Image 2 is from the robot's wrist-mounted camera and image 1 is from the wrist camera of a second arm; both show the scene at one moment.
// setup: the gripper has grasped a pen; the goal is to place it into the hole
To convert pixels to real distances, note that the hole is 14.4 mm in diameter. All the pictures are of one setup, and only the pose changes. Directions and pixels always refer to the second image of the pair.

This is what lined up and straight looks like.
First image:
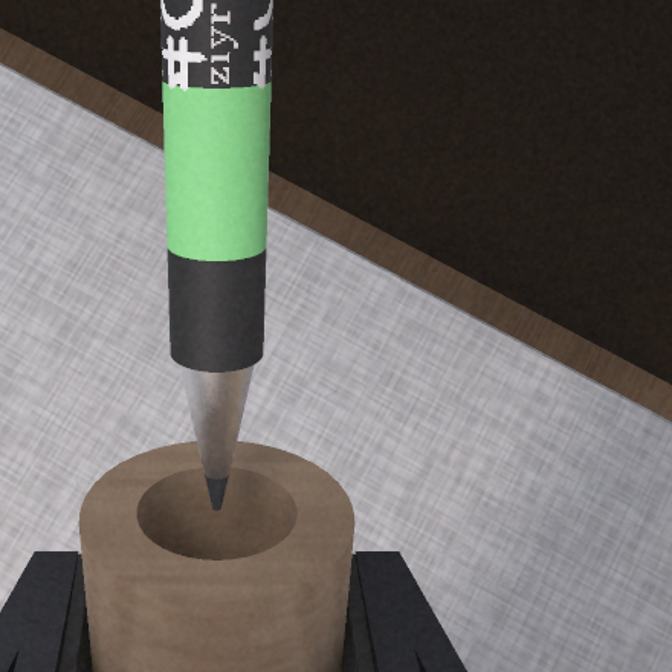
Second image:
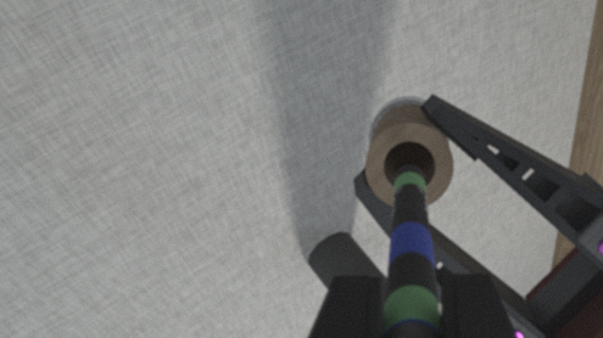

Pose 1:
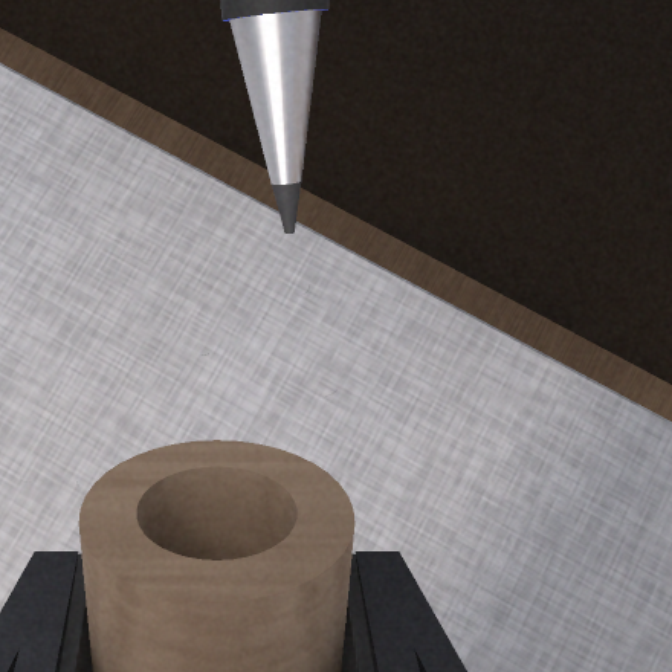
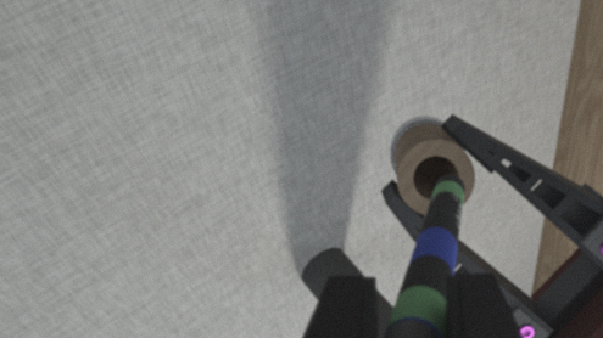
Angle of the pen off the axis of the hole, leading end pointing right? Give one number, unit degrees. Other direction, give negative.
8
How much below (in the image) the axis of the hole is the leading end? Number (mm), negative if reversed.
-5.2
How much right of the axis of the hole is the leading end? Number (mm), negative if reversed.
2.7
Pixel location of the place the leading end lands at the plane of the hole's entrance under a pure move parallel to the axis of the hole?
[444, 162]

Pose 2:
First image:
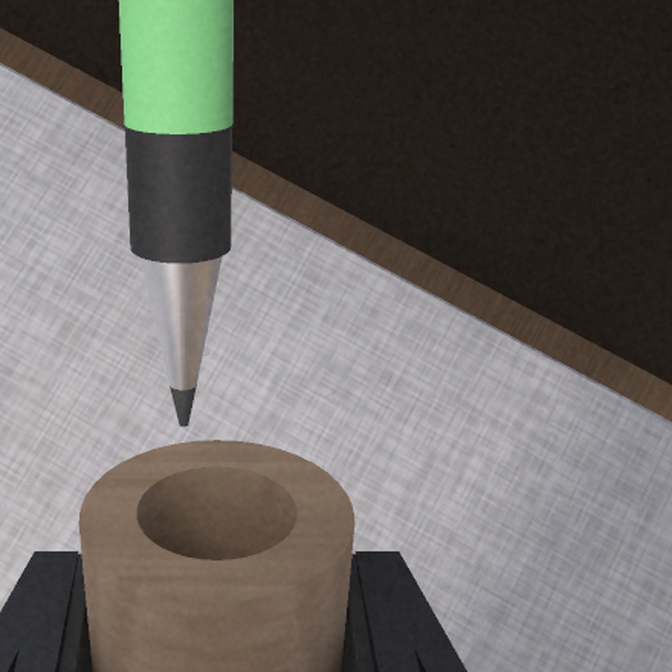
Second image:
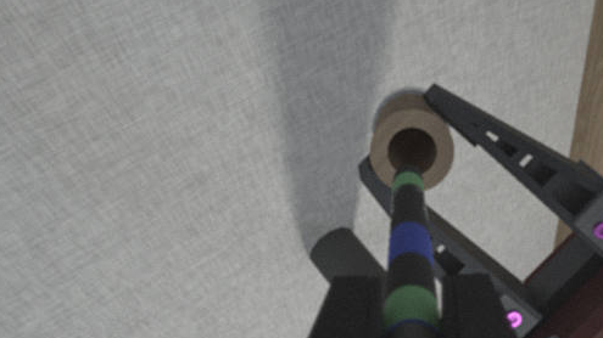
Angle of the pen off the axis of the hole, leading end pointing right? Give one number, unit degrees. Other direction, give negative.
0
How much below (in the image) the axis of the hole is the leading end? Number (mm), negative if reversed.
2.6
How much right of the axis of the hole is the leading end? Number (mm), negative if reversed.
-1.3
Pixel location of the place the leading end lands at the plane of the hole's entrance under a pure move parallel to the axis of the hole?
[407, 160]
